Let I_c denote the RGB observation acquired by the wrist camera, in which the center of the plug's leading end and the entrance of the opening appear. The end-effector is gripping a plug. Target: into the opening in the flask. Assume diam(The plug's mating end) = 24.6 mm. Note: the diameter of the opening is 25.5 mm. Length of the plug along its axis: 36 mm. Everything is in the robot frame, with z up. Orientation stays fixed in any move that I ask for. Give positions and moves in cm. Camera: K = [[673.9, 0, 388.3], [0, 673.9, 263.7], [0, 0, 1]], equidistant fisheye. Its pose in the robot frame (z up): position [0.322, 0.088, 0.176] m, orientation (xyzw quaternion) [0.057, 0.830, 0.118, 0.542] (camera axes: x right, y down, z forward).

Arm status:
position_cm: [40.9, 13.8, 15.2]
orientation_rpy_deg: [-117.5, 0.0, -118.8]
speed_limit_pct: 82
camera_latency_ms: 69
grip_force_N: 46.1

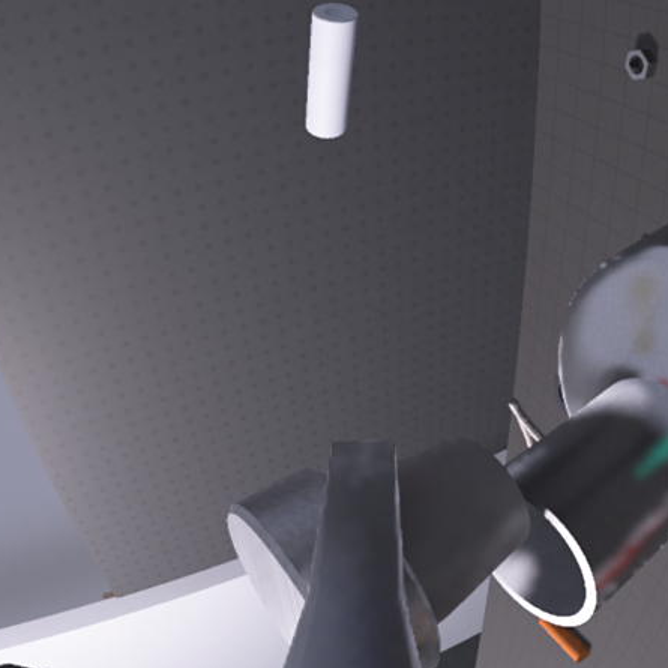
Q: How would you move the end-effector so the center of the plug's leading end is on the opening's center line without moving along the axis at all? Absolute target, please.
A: [40.4, 15.0, 15.0]
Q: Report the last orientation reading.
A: [-117.5, 0.0, -118.8]
